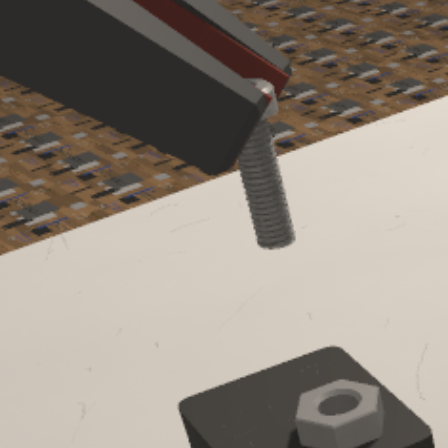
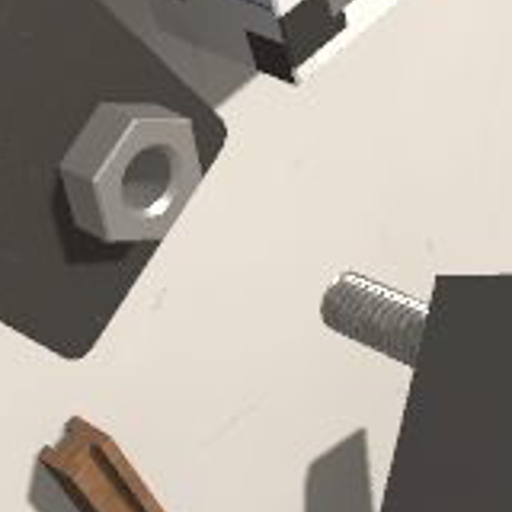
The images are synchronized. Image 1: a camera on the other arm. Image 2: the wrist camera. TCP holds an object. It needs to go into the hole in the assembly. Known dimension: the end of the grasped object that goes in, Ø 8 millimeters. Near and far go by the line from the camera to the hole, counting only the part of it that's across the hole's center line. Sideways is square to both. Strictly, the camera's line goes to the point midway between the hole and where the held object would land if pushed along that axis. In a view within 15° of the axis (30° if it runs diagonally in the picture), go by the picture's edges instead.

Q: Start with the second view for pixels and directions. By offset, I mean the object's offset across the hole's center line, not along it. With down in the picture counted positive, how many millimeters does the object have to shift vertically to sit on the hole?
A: -3 mm
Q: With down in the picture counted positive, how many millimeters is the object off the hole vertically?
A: 3 mm
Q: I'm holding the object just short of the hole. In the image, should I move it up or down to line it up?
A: up
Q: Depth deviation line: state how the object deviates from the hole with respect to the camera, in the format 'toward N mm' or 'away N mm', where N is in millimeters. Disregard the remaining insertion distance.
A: toward 3 mm
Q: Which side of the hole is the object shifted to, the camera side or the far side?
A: The camera side, 3 mm.
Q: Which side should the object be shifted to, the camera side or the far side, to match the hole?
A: The far side, 3 mm.
